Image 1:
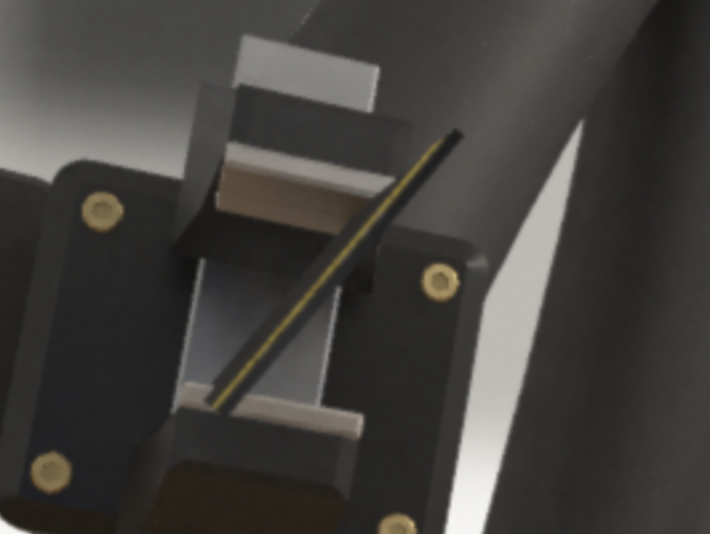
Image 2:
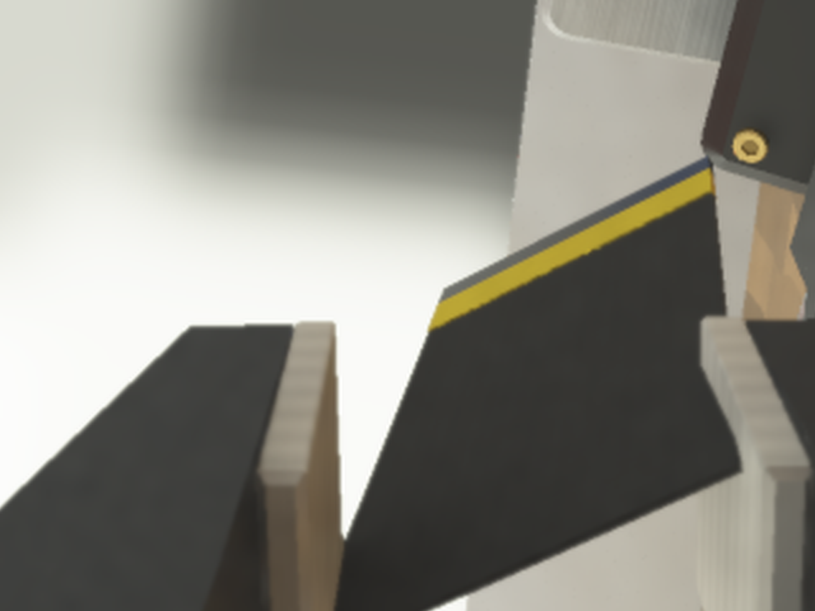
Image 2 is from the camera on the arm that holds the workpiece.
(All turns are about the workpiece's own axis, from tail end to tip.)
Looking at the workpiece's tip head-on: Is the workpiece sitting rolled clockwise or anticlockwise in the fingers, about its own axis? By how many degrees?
29° clockwise

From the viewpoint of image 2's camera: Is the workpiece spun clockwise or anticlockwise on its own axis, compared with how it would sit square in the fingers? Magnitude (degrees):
29° anticlockwise
